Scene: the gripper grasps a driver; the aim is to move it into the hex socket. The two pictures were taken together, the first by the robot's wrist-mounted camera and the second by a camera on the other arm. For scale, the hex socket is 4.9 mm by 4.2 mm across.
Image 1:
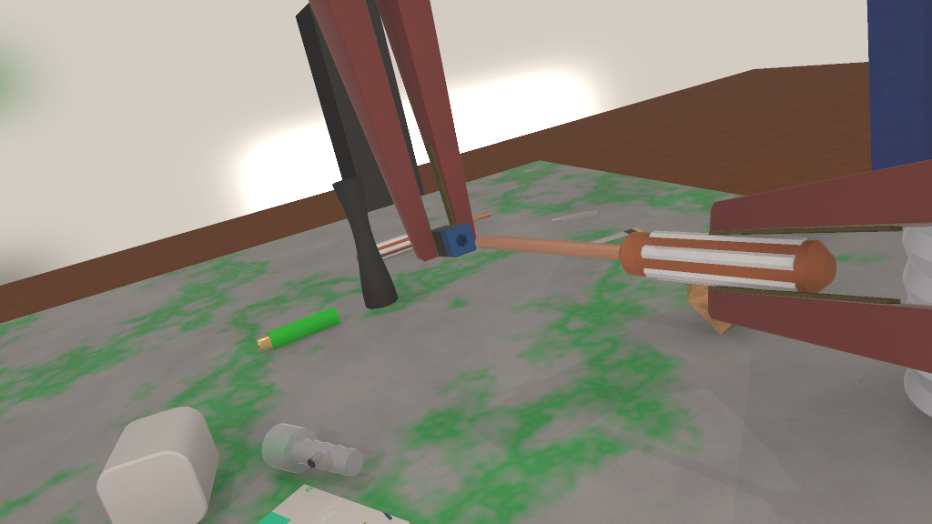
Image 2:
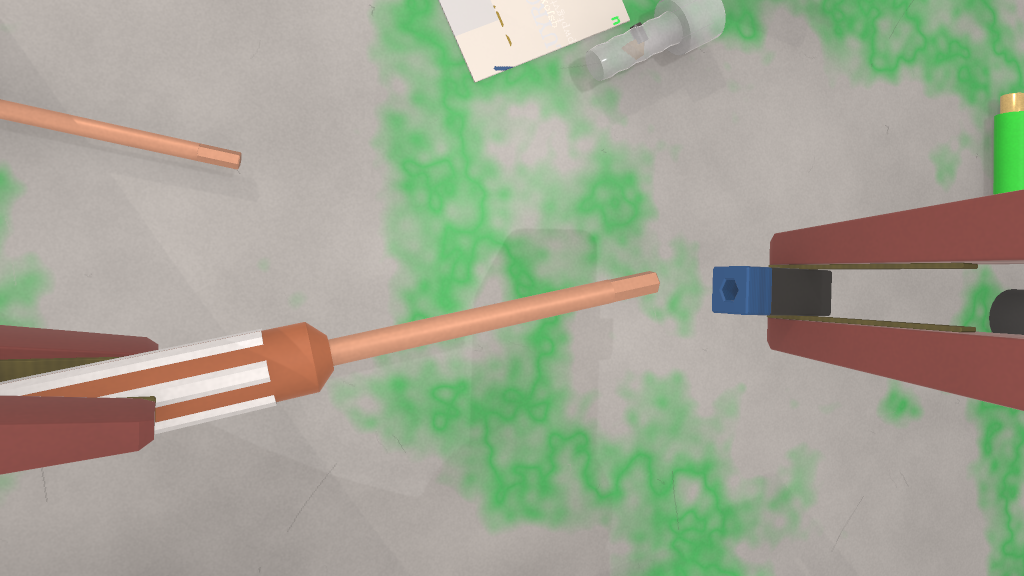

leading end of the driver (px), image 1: (480, 241)
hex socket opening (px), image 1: (462, 240)
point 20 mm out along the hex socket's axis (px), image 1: (485, 240)
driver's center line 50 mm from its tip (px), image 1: (589, 250)
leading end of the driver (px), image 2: (654, 281)
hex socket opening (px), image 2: (728, 290)
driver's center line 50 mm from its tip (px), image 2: (405, 336)
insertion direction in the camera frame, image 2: [0.90, 0.03, 0.43]
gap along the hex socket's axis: 18.8 mm
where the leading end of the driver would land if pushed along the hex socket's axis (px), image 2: (728, 284)
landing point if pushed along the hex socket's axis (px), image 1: (459, 241)
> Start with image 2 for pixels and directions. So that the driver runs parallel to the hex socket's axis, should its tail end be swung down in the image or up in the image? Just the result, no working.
up
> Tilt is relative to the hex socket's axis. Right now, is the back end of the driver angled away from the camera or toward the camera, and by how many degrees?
Away from the camera, 8 degrees
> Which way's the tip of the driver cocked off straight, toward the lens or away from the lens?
Toward
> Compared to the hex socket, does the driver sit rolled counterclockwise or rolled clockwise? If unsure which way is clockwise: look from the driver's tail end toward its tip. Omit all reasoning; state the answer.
clockwise
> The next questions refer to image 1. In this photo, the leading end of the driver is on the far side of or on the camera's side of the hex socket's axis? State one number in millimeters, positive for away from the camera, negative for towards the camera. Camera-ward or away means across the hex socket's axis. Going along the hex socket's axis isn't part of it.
-1.2
